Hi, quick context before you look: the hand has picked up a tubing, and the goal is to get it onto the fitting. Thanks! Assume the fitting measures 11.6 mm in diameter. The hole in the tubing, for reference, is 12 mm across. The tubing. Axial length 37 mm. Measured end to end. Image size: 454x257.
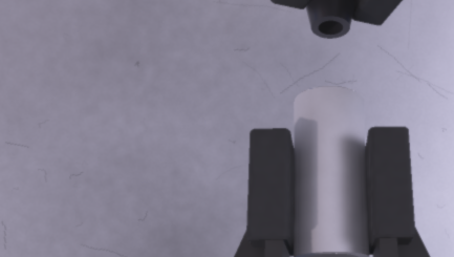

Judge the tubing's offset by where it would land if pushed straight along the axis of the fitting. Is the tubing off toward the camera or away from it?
away
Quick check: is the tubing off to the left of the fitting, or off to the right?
It's off to the left.
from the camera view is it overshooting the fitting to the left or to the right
to the left
